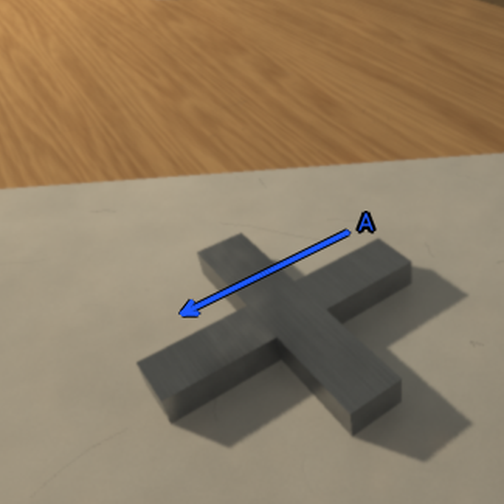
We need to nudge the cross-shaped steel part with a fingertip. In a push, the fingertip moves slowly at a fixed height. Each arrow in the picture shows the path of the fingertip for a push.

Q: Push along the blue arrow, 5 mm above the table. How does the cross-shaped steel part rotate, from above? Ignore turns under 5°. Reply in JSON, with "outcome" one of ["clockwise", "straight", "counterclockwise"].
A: {"outcome": "counterclockwise"}
